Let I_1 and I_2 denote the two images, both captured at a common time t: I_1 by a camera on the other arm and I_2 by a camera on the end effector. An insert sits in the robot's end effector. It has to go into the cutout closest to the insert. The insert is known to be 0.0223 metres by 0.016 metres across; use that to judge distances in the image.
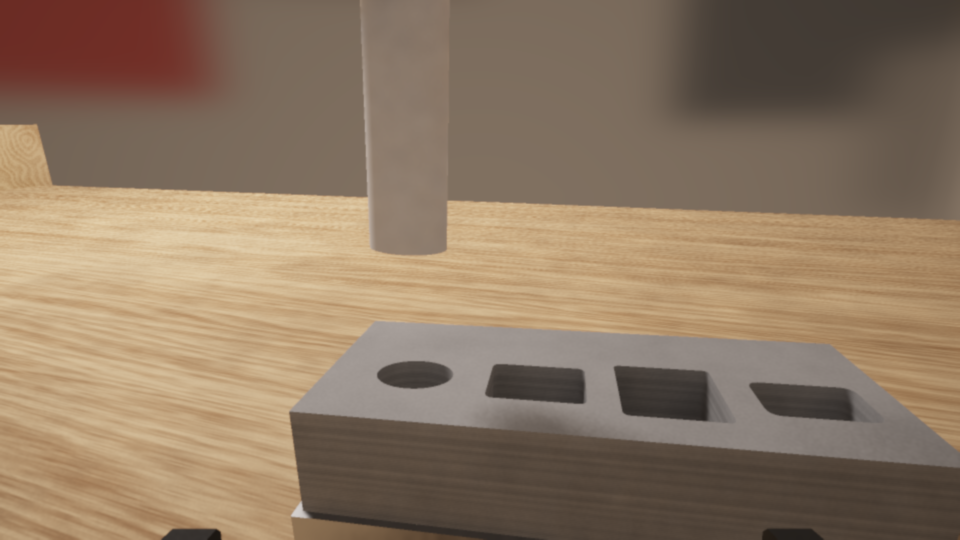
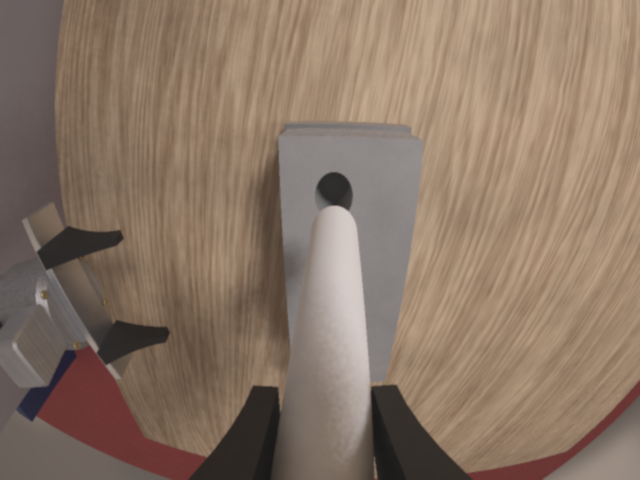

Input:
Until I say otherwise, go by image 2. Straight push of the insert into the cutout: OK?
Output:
No. Tilt the insert's rear end 2.7 degrees nearer to the camera, pivoting on its tip. Then slide it straight in.
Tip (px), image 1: (408,247)
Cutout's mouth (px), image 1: (415,374)
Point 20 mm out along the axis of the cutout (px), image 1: (411,313)
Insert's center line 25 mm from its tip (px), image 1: (407,158)
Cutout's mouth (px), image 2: (333,196)
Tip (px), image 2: (333,235)
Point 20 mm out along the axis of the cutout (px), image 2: (334,212)
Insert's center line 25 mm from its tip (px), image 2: (332,279)
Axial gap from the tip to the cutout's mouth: 40.2 mm
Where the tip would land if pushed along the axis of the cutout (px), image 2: (333,197)
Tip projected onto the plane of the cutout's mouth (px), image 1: (415,374)

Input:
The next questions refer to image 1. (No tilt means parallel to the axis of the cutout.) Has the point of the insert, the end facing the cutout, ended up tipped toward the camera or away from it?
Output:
Away from it

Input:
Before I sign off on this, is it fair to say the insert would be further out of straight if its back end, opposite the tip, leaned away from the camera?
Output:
No
